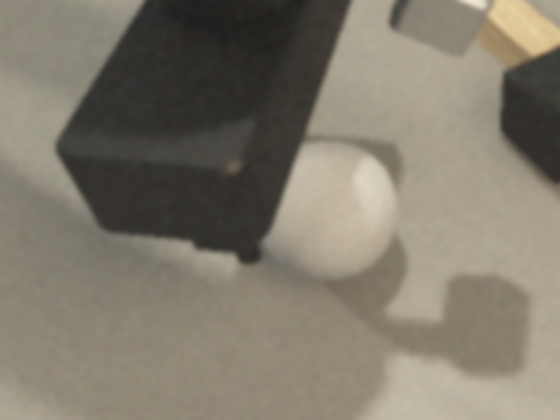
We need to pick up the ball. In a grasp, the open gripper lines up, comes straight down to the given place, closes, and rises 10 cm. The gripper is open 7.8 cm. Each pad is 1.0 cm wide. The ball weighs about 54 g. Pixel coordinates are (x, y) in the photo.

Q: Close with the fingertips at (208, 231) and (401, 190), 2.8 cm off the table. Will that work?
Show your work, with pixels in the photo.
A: Way in: clear.
The fingers overlap it by 2.8 cm from their tips.
Width at the pads: 5.4 cm
Once gripped, the pads press on it about 5° from head-on.
Weight: about 54 g
Center of mass: (328, 210), 0.3 cm horizontally from the middle of where it's gripped
The pads can hold that.
Answer: Yes
